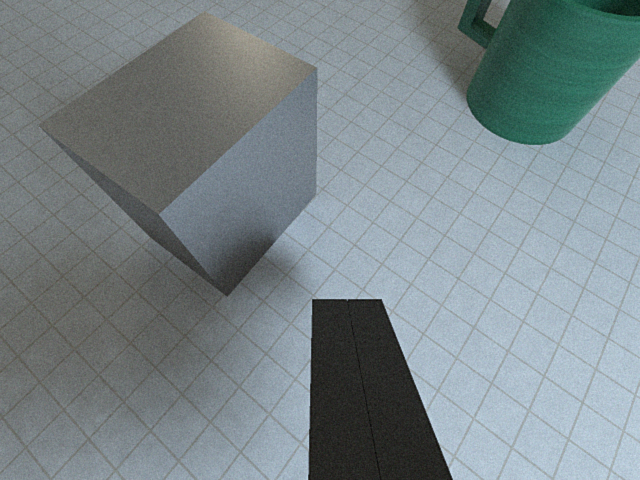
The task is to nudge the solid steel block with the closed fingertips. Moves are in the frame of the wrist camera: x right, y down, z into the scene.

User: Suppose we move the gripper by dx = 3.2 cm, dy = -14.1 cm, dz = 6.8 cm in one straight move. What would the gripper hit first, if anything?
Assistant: Nothing
